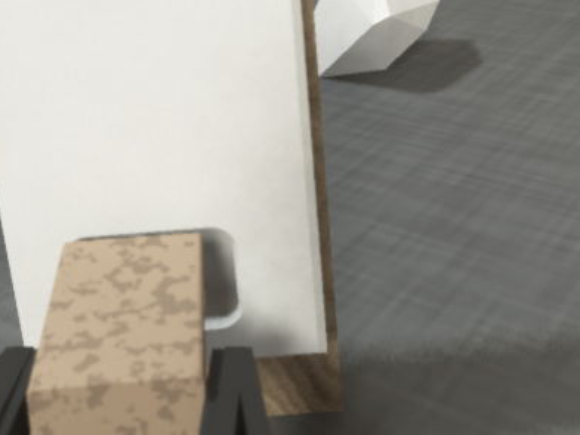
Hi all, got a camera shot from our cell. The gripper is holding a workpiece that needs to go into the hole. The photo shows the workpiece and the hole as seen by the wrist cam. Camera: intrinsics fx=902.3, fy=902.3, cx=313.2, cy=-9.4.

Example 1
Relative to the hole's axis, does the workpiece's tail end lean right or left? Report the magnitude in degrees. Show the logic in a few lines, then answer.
Leading end at [135, 270]
30 mm back along its center line: [121, 403]
If it were straight, that would be at [99, 398]
The difference has a component of 22.1 px right
At about 7.52 px/mm, that's 22.1 / 7.52 = 2.9 mm
Its tail end leans asin(2.9 / 30) = 6° that way, so its leading end points left
Final answer: right, 6°
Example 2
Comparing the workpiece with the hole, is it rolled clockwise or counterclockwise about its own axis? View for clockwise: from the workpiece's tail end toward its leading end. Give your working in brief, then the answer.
Across its leading end, its midline runs from [65, 275] to [203, 265]
Matched to the hole, that would run from [66, 279] to [203, 261]
So it's rolled about 4° clockwise
Final answer: clockwise
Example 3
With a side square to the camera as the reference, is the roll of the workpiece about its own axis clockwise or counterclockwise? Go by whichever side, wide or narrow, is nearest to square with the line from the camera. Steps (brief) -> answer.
Across its leading end, its midline runs from [65, 275] to [203, 265]
Square to the camera, that would run from [65, 266] to [203, 273]
So it's rolled about 8° counterclockwise
Final answer: counterclockwise
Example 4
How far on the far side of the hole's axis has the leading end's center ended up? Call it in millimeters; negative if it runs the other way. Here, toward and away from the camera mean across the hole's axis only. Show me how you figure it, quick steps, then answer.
Leading end at [135, 270], hole at [154, 283]
Gap along the axis ≈ 5.3 mm
Pushed straight in, it lands at [140, 252]
Its miss has a component of 27.3 px toward the camera
Scale that way ≈ 5.11 px/mm
Offset = 27.3 / 5.11 = 5.3 mm
Final answer: -5.3
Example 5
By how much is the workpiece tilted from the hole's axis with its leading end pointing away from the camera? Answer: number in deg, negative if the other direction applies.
-1
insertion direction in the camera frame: [-0.03, -0.27, 0.96]
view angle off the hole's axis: 34°
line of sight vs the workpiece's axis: 35°
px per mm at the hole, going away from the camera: 5.1
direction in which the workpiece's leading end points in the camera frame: [-0.12, -0.30, 0.94]
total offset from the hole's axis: 6.5 mm
